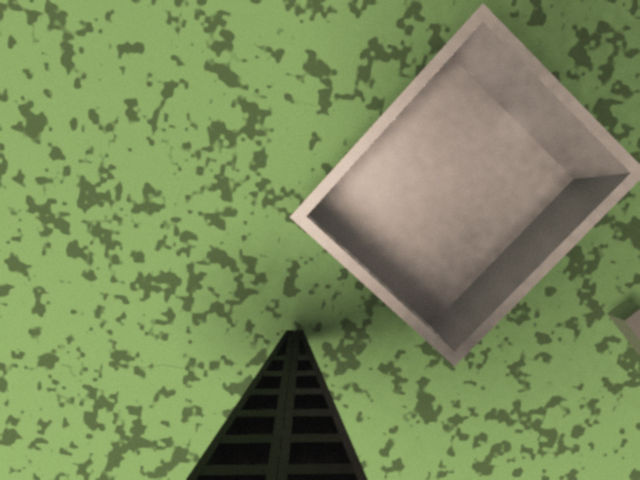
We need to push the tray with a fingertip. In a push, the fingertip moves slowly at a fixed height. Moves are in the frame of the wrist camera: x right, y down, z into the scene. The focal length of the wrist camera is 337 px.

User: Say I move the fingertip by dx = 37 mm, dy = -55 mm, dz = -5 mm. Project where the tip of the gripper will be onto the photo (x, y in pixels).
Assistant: (382, 210)

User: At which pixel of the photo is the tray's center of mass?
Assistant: (447, 196)

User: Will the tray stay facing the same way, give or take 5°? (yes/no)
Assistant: no
